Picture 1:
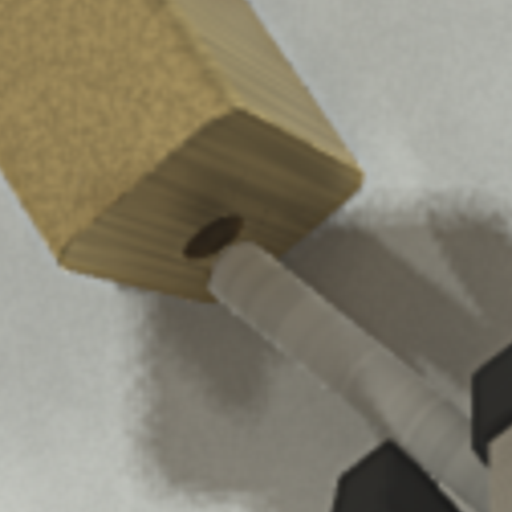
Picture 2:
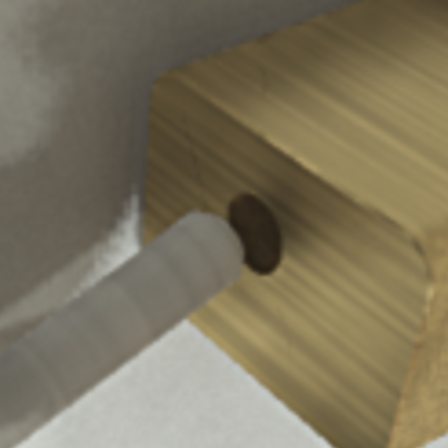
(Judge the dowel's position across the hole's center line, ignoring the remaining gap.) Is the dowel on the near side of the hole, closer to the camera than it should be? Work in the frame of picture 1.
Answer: No
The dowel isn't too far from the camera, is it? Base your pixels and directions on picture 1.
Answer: Yes, it is.
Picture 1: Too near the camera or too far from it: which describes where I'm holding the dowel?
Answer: Too far from it.
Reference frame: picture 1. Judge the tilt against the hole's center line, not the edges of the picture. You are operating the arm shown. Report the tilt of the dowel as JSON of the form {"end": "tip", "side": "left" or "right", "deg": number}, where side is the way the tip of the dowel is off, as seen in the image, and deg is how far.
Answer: {"end": "tip", "side": "left", "deg": 16.0}
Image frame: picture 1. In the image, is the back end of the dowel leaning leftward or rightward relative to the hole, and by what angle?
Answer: Rightward, 16.0°
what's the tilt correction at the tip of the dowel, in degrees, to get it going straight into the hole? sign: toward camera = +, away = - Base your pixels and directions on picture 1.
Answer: +6.5°
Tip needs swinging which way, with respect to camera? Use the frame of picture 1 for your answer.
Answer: Toward the camera.
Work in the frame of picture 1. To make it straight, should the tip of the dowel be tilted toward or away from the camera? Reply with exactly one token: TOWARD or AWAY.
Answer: TOWARD
